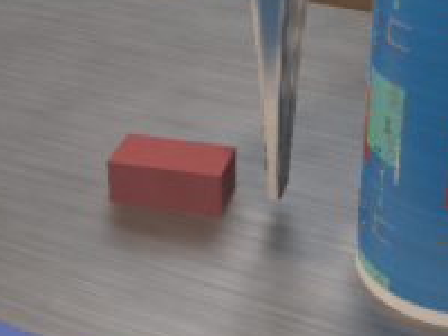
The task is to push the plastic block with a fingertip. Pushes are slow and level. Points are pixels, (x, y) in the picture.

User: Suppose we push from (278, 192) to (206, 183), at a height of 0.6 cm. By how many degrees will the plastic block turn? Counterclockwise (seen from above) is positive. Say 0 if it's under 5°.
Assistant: 0
